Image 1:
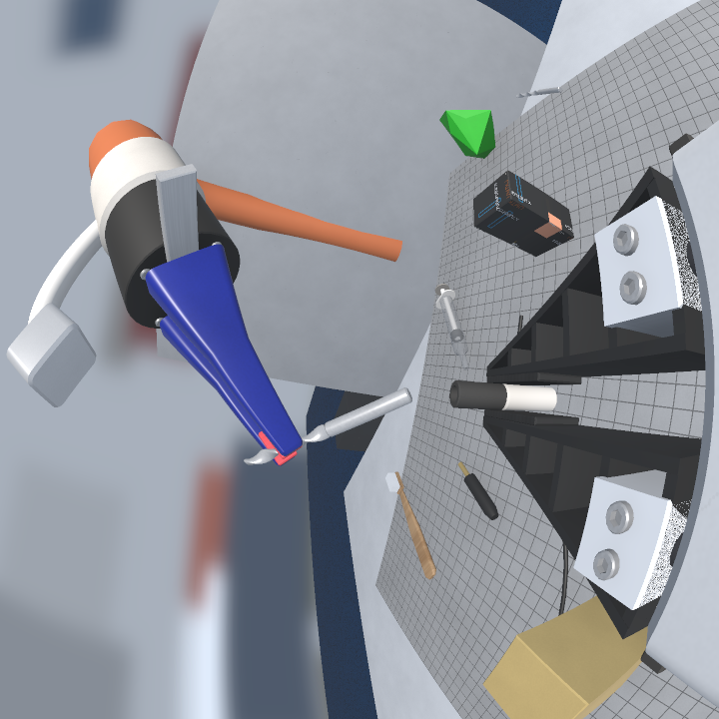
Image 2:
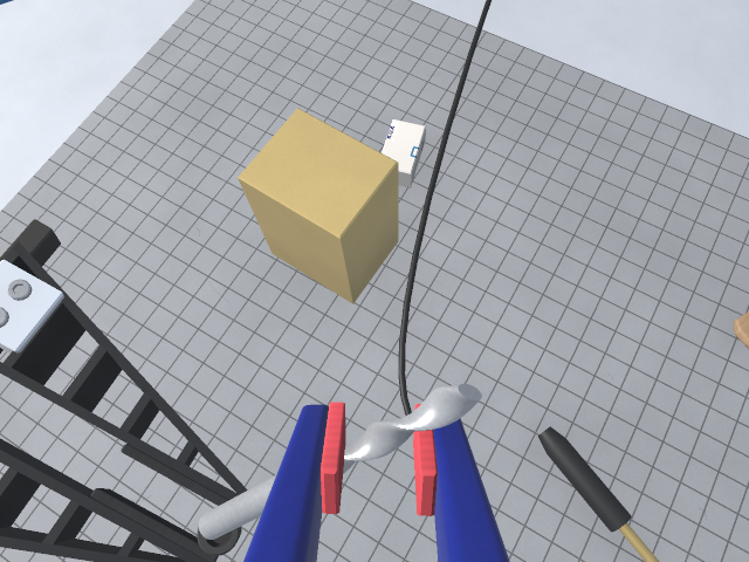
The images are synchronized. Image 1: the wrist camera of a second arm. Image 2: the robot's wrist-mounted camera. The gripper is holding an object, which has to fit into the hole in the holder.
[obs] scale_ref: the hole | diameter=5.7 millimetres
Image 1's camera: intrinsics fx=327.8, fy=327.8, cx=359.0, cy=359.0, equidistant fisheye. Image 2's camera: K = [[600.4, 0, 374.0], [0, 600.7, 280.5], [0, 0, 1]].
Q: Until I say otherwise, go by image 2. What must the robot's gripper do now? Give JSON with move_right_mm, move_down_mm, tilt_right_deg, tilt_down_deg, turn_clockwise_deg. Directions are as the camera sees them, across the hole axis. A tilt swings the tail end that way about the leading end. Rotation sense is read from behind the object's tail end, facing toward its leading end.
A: {"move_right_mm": 1.1, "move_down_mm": 1.7, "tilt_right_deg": -32, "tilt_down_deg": 15, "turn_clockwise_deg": 0}
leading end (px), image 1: (409, 394)
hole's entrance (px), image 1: (454, 394)
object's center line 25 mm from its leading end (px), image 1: (341, 424)
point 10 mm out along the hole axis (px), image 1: (425, 392)
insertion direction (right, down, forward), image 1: [0.99, 0.09, 0.09]
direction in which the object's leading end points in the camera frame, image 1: [0.87, -0.43, -0.24]
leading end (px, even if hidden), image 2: (209, 526)
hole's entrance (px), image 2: (218, 533)
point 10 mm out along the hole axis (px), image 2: (215, 534)
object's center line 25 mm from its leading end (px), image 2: (284, 487)
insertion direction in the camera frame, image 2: [-0.19, 0.35, 0.92]
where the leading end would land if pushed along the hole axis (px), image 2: (213, 524)
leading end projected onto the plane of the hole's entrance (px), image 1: (455, 397)

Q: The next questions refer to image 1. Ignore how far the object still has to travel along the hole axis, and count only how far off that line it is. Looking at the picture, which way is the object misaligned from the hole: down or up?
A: Down
